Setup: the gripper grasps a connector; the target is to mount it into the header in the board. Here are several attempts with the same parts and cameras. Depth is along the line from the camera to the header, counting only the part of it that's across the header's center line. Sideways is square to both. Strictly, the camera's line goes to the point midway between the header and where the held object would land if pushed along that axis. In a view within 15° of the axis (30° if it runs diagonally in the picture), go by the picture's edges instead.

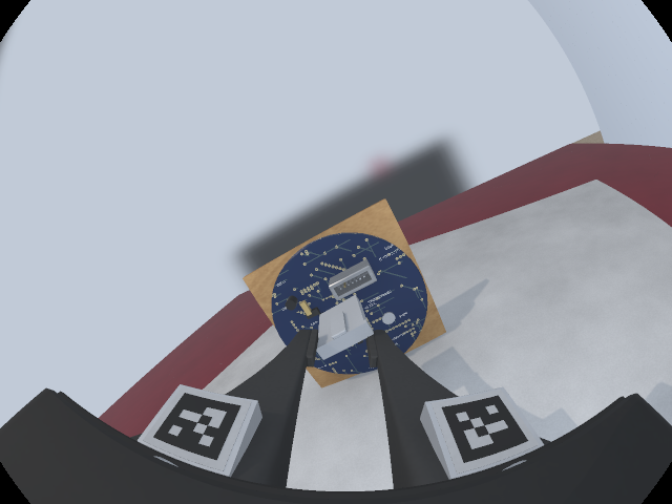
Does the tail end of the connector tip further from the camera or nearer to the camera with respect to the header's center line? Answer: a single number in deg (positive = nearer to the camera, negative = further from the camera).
2

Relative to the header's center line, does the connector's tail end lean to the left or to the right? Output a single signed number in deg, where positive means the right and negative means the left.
4

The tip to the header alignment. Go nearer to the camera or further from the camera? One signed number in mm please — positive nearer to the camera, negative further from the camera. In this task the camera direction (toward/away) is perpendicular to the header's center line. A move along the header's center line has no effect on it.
6.0
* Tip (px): [340, 308]
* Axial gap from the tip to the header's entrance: 12.7 mm

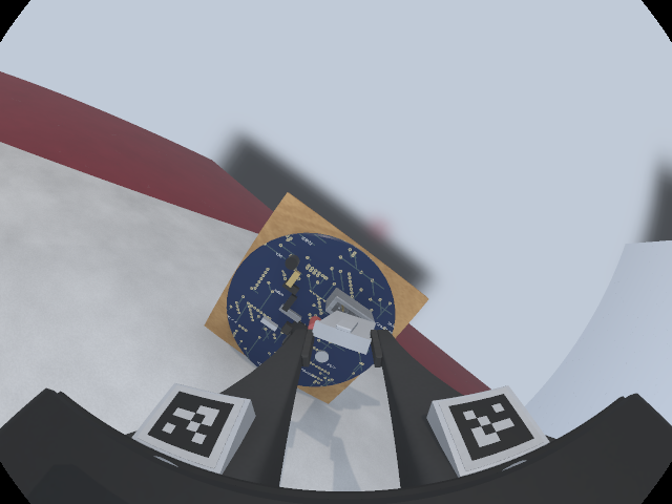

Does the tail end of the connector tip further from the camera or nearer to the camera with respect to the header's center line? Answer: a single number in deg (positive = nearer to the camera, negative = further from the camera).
17

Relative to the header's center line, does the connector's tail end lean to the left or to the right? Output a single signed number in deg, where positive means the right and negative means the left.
-12

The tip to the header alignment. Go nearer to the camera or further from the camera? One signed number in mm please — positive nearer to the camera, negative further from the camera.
0.9
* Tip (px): [354, 321]
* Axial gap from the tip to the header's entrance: 3.0 mm

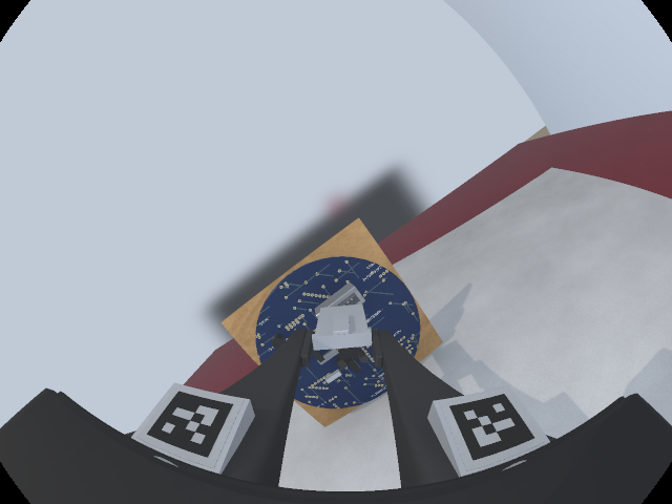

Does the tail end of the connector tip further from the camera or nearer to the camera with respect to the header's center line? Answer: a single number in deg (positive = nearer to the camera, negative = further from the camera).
-1

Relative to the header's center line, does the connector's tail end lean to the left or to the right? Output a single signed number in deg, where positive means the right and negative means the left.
-10

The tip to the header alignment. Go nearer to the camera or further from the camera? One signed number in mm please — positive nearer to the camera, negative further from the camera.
0.0
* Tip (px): [342, 310]
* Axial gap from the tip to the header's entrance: 3.0 mm

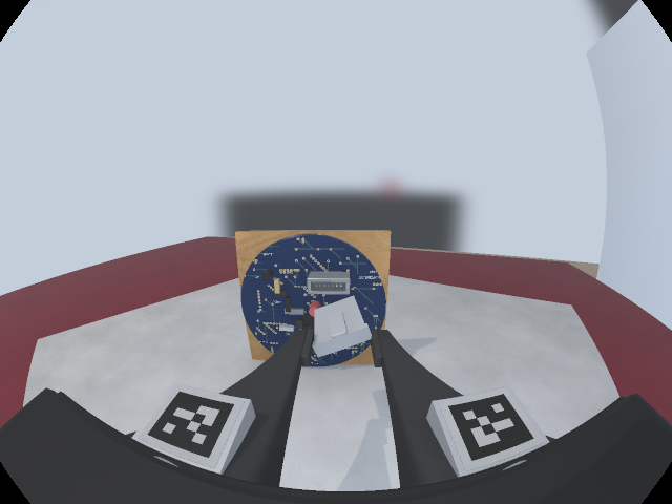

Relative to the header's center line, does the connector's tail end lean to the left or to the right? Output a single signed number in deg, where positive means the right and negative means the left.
6

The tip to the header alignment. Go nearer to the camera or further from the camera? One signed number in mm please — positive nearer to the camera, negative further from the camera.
0.3
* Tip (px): [335, 307]
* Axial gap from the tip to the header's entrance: 21.4 mm

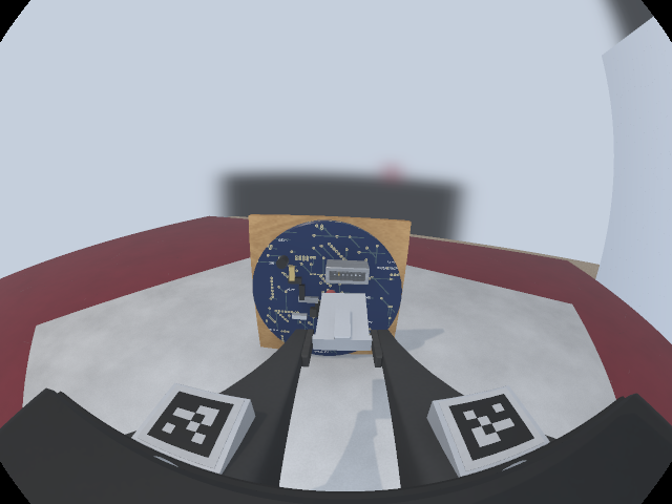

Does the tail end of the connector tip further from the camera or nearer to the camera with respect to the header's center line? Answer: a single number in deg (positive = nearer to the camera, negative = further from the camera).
-8

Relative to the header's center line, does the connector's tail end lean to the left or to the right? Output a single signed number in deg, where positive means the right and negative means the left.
-1

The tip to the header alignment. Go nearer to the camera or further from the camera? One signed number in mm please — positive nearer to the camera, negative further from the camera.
0.7
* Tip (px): [343, 297]
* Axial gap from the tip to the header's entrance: 20.5 mm
